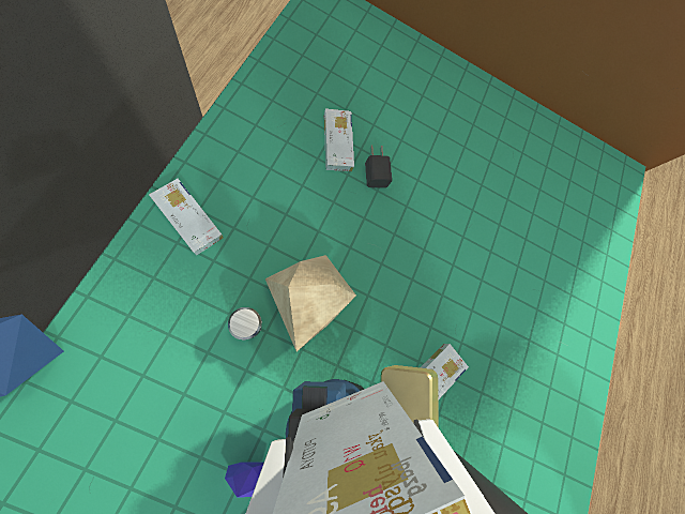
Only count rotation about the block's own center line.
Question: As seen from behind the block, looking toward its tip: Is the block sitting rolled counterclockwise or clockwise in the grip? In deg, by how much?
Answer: Counterclockwise, 14°
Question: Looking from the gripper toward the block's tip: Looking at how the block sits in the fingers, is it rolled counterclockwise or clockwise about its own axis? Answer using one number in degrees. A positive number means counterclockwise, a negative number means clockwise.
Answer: 14
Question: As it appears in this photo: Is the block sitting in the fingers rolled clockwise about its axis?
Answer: No
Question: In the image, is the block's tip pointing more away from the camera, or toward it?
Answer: Away
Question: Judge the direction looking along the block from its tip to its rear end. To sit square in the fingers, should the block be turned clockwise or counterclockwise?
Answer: Counterclockwise
